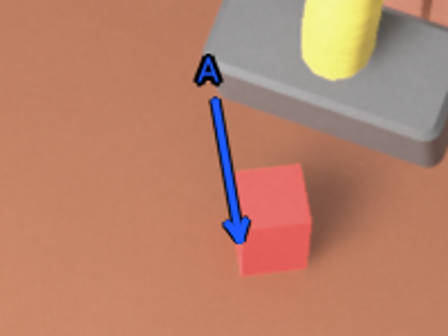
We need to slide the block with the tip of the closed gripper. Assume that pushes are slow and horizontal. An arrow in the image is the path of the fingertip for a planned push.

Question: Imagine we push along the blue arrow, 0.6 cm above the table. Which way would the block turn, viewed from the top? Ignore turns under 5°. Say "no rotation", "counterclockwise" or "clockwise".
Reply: counterclockwise

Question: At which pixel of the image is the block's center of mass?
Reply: (270, 221)

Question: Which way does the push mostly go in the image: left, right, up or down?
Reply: down
